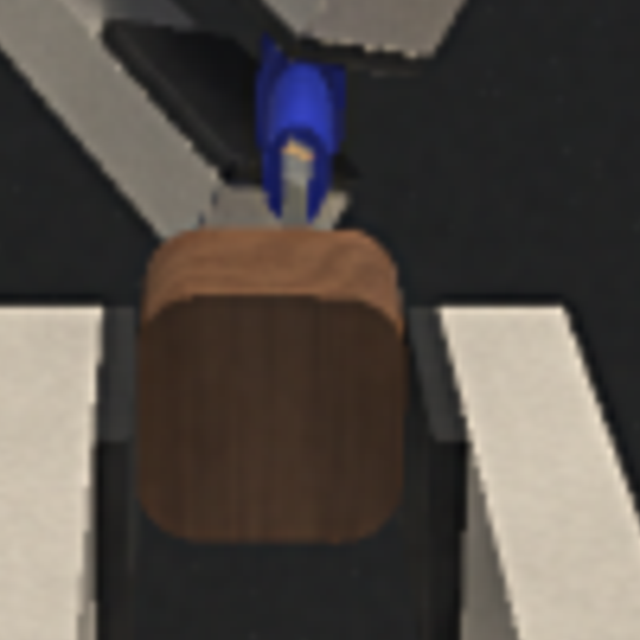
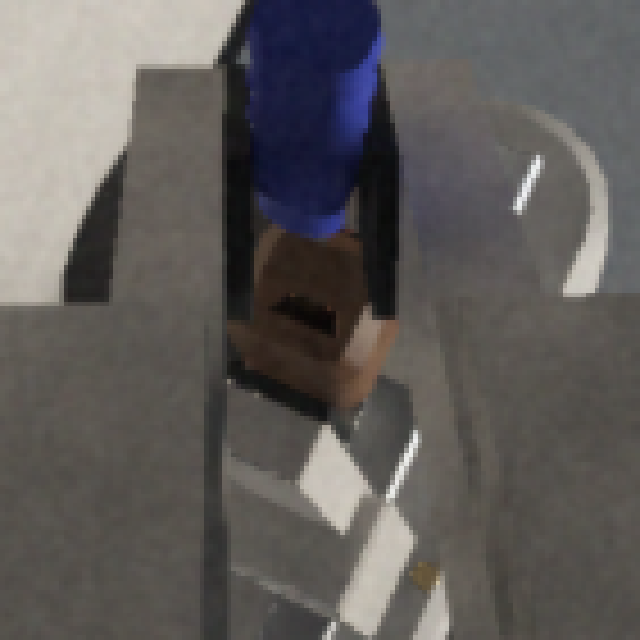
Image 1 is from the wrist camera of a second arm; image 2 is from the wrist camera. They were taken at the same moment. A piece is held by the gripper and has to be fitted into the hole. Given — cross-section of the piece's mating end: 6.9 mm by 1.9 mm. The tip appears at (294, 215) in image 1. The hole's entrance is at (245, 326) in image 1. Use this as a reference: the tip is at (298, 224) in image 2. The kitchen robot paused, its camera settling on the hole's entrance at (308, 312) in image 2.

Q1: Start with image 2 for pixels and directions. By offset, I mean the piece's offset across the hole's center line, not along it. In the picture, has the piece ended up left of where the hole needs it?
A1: No

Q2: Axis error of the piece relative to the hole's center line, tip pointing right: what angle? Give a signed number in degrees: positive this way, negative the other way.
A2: -7

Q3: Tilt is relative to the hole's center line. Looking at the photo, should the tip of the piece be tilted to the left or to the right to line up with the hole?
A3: To the right.

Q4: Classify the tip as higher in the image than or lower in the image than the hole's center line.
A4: Higher

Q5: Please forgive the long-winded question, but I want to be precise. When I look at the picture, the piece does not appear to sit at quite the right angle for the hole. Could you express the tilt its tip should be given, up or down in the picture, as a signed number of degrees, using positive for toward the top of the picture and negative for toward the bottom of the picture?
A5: -2°

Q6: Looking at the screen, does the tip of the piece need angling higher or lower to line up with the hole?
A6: Lower
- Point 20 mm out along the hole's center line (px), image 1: (247, 237)
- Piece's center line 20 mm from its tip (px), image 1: (299, 116)
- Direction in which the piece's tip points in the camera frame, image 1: [-0.05, 0.48, -0.87]
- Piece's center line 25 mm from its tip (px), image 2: (304, 160)
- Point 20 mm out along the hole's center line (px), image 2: (290, 270)
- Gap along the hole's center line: 26 mm
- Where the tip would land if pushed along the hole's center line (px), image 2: (321, 283)
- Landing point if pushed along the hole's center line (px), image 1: (297, 328)
